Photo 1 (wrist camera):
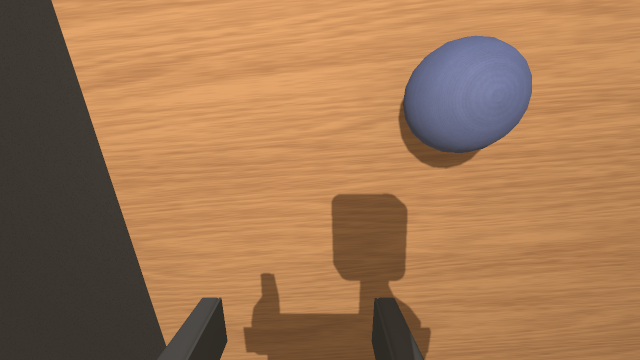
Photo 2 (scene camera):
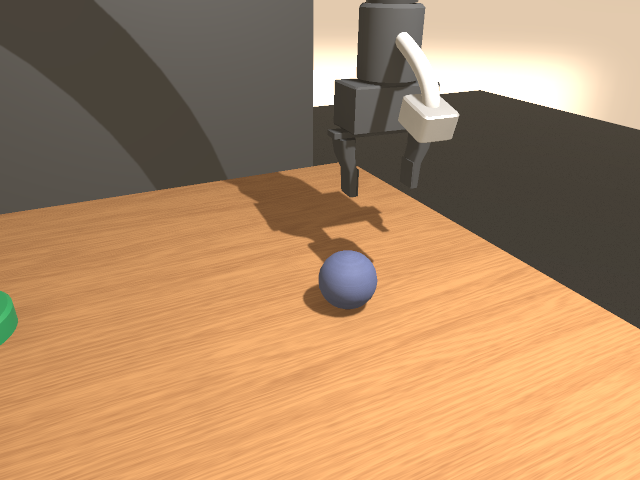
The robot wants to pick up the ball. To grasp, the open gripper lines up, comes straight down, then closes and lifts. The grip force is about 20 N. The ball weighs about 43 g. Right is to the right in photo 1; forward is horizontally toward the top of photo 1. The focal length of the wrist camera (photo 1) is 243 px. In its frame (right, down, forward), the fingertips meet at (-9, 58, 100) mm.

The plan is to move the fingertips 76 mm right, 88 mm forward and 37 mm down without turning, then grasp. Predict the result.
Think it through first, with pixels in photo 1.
Open fingertips: (400, 98) and (535, 97)
Their height above the table: 32 mm
Way in: clear.
The fingers overlap it by 20 mm from their tips.
Width at the pads: 49 mm
Once gripped, the pads press on it about 10° from head-on.
Weight: about 43 g
Center of mass: (460, 98), 0 mm horizontally from the middle of where it's gripped
The pads can hold that.
Answer: It's held firmly, and lifts cleanly.

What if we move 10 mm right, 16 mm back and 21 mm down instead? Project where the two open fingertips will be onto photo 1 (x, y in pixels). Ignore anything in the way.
(264, 312) and (383, 312)

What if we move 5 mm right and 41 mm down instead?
(260, 260) and (366, 260)

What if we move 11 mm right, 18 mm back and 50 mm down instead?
(276, 277) and (373, 277)

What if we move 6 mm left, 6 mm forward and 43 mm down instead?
(242, 250) and (348, 249)

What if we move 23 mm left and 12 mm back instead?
(173, 342) and (316, 343)

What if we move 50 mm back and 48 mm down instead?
(261, 320) and (353, 320)

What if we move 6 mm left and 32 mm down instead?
(236, 270) and (349, 270)
